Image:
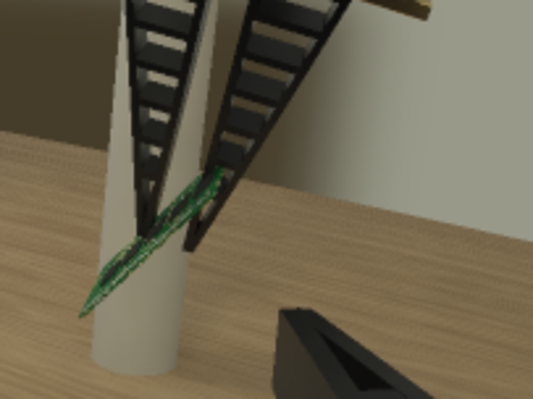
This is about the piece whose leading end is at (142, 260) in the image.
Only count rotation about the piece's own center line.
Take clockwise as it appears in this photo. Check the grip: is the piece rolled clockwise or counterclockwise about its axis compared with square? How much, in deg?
Clockwise, 26°
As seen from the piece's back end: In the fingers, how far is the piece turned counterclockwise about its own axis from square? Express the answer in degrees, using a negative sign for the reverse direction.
26
